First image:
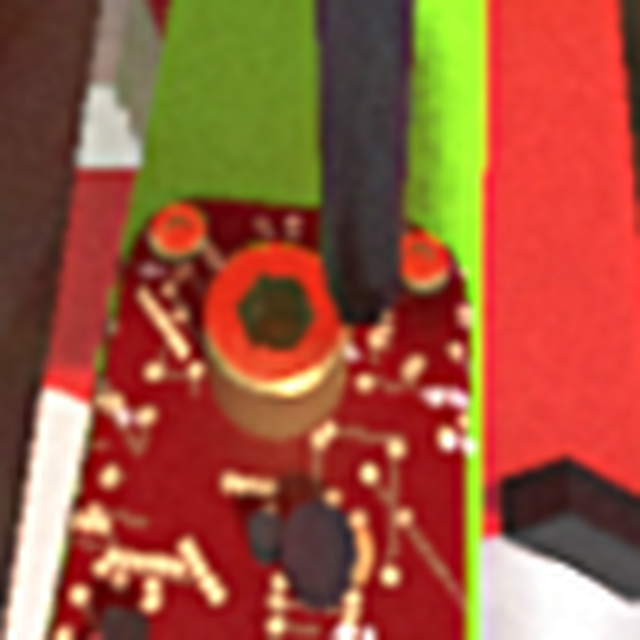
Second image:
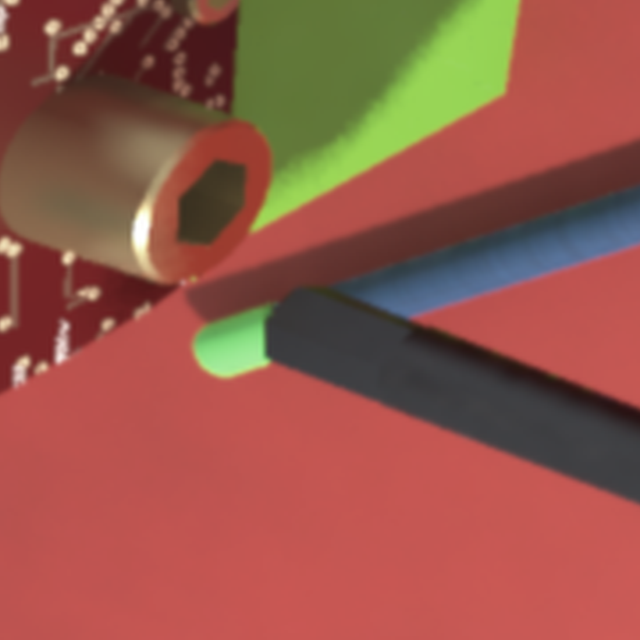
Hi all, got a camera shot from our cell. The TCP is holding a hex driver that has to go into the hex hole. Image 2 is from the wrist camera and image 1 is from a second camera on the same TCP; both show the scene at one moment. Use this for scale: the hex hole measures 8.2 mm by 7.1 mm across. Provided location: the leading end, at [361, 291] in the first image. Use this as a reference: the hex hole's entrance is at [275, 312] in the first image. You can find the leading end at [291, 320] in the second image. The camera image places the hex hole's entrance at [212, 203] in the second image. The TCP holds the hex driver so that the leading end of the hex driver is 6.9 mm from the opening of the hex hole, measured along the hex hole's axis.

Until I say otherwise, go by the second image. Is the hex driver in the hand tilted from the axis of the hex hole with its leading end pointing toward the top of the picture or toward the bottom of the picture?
Up

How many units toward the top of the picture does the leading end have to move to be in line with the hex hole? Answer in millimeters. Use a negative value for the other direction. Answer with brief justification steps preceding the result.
Leading end at [291, 320], hex hole at [212, 203]
Gap along the axis ≈ 6.9 mm
Pushed straight in, it lands at [202, 291]
Its miss has a component of 88.5 px toward the bottom of the picture
Scale that way ≈ 13.11 px/mm
Offset = 88.5 / 13.11 = 6.8 mm
Answer: 6.8

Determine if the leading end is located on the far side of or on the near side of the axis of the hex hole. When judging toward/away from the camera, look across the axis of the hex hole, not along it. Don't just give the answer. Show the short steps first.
The second image: leading end at [291, 320], hex hole at [212, 203]
The first image: leading end at [361, 291], hex hole at [275, 312]
Let g be the gap along the axis, d the offset away from the second image's camera, and s the offset downward in the second image
s ≈ 6.8 mm
In the second image it looks 8.2 mm out along the axis: 0.88 g + 0.48 d - 0.01 s = 8.2
In the first image it looks 8.0 mm across the axis (right is positive): 0.73 d + 0.68 s = 8.0
Solving: g = 6.9 mm, d = 4.6 mm
Answer: Far side

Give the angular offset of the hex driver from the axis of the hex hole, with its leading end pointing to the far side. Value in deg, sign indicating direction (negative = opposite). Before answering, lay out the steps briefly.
Leading end at [291, 320]
20 mm back along its center line: [525, 411]
If it were straight, that would be at [538, 401]
The difference has a component of 6.2 px to the near side
At about 4.04 px/mm, that's 6.2 / 4.04 = 1.5 mm
Its back end leans asin(1.5 / 20) = 4° that way, so its leading end points to the far side
Answer: 4
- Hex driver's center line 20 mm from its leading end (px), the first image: [363, 192]
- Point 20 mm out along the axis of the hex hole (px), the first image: [272, 198]
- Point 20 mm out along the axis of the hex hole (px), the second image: [471, 290]
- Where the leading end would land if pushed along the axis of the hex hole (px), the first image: [360, 328]

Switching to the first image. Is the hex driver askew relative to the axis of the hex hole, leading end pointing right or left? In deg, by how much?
1° right
